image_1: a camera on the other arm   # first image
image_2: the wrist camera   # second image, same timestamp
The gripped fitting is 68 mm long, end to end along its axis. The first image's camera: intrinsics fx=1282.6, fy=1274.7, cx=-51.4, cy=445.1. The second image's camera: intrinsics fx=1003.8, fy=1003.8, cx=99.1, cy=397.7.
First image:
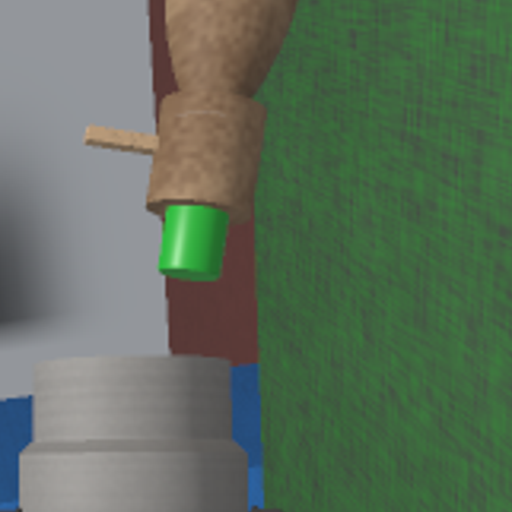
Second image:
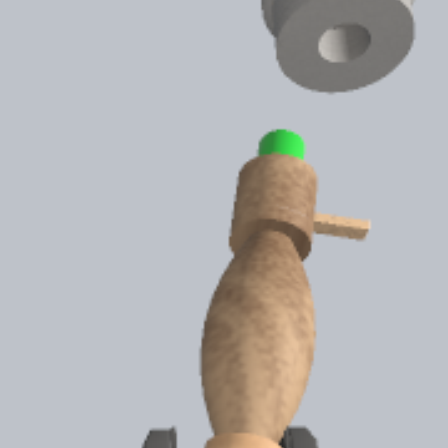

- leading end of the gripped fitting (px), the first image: [188, 274]
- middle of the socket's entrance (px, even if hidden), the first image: [131, 364]
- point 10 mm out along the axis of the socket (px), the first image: [130, 265]
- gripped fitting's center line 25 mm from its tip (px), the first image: [222, 49]
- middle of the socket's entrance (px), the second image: [344, 43]
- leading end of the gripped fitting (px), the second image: [281, 145]
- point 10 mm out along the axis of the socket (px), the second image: [351, 95]
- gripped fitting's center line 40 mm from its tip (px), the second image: [253, 377]
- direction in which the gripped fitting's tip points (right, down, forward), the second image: [0.18, -0.87, 0.46]
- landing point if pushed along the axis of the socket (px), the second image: [277, 91]
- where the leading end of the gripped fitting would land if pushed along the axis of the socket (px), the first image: [189, 371]
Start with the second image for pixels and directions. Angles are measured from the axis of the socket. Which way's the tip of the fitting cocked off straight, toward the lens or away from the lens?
Away
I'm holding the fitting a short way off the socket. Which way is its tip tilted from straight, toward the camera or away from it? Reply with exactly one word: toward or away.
away
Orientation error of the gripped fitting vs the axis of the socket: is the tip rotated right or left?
right
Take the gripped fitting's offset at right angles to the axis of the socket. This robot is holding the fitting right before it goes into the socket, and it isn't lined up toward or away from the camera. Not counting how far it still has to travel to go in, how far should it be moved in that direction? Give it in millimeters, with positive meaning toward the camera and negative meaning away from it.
+7.3 mm
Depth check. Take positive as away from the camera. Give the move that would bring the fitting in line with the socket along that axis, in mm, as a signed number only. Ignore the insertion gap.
-7.3
